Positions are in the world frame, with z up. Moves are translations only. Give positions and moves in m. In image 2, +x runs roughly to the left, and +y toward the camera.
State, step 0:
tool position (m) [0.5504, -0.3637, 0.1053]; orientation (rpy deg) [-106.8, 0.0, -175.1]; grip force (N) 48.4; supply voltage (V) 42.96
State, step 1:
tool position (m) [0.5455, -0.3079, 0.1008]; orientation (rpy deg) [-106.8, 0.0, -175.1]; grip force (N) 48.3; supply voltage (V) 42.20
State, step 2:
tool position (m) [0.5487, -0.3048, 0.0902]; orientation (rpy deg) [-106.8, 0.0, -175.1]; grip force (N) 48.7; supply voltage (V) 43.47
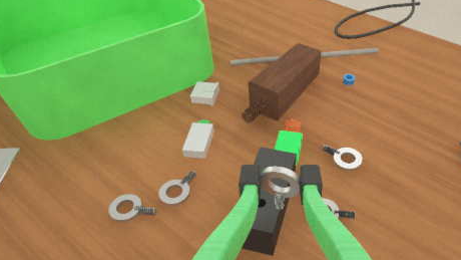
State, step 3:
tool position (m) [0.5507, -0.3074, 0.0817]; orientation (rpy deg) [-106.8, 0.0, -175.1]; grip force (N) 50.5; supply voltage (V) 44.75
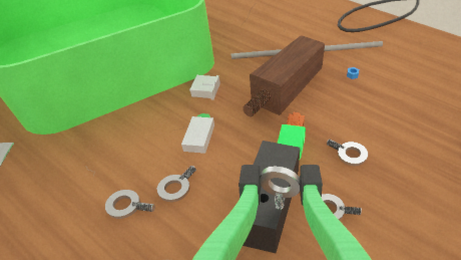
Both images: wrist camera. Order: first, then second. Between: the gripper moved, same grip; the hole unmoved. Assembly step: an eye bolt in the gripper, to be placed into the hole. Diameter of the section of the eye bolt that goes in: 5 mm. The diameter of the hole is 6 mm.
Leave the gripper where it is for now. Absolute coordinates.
[0.5507, -0.3074, 0.0817]
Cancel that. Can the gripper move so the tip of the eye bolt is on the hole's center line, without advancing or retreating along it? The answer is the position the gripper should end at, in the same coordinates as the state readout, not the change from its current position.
[0.5599, -0.3139, 0.0817]
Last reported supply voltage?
44.75 V
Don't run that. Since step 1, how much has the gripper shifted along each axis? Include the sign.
[0.0052, 0.0005, -0.0191]
